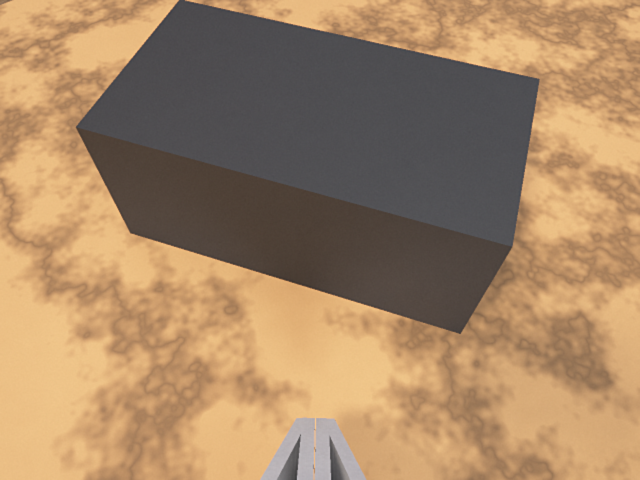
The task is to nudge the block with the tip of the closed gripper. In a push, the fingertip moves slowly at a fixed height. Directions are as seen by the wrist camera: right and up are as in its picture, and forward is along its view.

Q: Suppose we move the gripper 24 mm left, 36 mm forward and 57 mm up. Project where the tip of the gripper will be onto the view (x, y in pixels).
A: [229, 186]

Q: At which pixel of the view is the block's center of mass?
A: [317, 162]

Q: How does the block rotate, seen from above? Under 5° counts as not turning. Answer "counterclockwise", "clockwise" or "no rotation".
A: clockwise
